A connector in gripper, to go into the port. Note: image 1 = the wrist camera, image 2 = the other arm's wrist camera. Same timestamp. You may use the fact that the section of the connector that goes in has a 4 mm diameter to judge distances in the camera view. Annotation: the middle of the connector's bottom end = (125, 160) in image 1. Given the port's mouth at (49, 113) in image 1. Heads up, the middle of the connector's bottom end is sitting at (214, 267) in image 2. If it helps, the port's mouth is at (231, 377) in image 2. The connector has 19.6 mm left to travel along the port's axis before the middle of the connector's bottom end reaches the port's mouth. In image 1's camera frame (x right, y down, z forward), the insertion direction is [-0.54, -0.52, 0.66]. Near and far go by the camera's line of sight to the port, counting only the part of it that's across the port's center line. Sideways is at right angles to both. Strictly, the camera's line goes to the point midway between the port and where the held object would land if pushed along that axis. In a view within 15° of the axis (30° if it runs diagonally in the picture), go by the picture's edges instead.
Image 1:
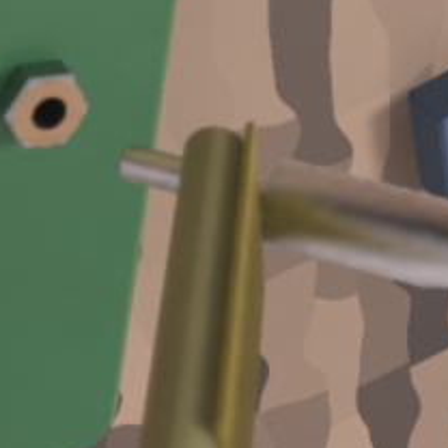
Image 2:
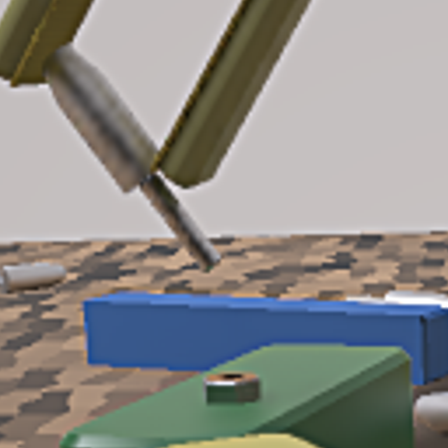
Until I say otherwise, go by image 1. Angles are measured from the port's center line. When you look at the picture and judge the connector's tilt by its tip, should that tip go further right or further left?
The tip should go further right.
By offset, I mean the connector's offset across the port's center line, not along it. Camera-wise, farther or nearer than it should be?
Nearer
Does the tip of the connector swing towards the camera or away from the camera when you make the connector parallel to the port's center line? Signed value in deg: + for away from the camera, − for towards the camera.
17
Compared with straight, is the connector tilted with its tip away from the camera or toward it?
It's tilted with its tip toward the camera.
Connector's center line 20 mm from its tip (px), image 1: (295, 206)
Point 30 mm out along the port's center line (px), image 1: (168, 251)
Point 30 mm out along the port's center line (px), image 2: (218, 202)
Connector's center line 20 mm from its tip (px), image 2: (139, 168)
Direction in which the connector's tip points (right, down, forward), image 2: [0.57, 0.79, 0.22]
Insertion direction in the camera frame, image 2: [0.02, 0.96, 0.28]
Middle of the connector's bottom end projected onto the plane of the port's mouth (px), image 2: (222, 382)
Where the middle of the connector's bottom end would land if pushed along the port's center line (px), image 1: (48, 75)
